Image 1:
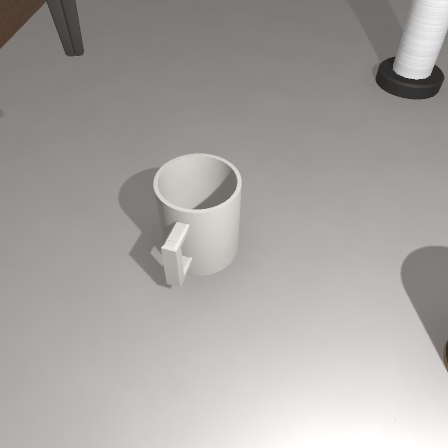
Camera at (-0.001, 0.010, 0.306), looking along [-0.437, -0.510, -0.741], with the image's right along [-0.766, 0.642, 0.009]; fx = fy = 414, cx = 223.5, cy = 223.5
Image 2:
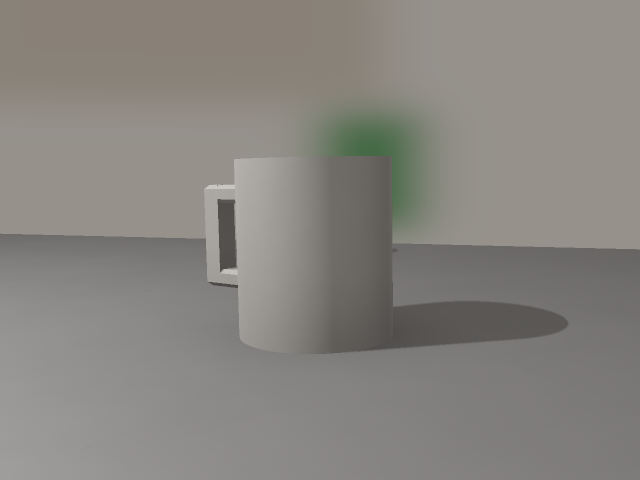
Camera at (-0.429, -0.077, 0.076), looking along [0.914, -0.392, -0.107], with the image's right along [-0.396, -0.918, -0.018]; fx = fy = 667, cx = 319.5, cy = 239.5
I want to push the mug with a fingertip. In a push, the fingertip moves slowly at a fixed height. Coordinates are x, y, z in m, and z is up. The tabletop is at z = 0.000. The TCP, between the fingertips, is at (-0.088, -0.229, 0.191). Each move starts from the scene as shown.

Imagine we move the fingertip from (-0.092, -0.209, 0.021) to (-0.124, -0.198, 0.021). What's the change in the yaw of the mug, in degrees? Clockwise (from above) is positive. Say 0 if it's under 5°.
0

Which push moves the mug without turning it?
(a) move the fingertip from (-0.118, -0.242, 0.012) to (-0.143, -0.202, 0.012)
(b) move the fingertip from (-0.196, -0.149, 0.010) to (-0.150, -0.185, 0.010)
(b)

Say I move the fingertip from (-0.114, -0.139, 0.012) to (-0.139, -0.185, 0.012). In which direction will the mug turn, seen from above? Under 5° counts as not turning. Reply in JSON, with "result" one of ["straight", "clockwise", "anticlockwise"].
{"result": "straight"}

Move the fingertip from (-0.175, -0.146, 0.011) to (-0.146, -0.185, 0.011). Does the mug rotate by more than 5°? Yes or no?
No

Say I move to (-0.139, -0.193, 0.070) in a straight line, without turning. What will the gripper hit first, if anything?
Nothing

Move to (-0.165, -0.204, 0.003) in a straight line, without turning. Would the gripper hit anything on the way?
Yes

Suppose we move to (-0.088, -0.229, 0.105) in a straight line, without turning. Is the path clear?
Yes
